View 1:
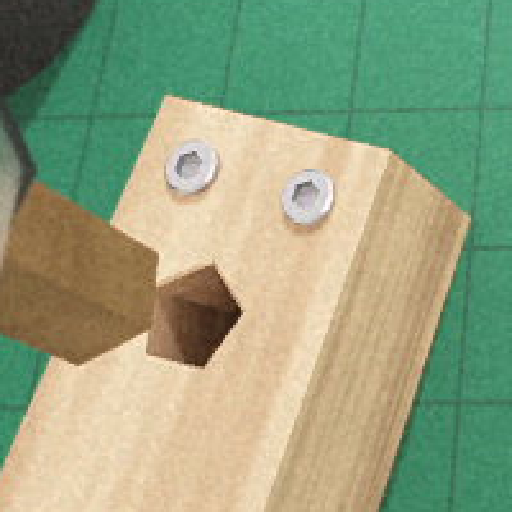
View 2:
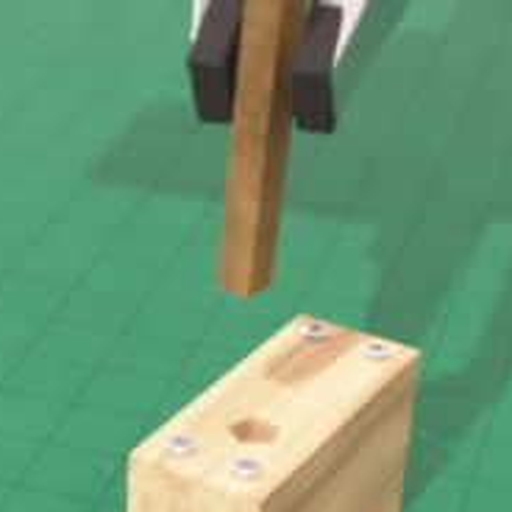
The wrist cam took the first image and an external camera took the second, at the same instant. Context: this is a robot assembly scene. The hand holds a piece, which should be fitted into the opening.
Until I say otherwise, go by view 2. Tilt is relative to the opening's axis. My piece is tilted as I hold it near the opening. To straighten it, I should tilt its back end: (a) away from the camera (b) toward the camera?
a

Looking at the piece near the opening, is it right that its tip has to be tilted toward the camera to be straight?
Yes

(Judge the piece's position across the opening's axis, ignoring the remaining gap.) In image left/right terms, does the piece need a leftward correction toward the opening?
No

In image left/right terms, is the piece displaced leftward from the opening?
Yes

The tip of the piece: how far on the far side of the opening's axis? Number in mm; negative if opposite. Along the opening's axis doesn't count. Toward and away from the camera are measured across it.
2.4

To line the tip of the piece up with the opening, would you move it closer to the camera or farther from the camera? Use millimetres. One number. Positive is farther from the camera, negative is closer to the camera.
-2.4

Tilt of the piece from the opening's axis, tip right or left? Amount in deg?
left, 2.2°

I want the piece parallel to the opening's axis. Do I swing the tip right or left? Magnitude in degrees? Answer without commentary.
right, 2.2°

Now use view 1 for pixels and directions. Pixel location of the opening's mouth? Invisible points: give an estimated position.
[189, 317]

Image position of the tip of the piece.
[106, 299]

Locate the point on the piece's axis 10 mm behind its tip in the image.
[26, 260]

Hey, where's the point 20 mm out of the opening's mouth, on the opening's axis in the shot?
[76, 282]

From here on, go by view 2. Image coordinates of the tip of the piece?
[242, 281]

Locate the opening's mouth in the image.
[255, 430]

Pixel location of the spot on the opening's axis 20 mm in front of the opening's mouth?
[264, 309]

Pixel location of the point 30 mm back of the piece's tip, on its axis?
[263, 88]

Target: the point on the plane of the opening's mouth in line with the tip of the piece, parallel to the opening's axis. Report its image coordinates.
[232, 420]

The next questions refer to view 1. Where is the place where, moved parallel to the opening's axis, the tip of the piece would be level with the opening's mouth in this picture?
[232, 336]

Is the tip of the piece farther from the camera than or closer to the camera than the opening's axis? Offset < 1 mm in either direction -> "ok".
closer

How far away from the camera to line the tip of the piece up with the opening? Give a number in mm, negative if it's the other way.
4.2
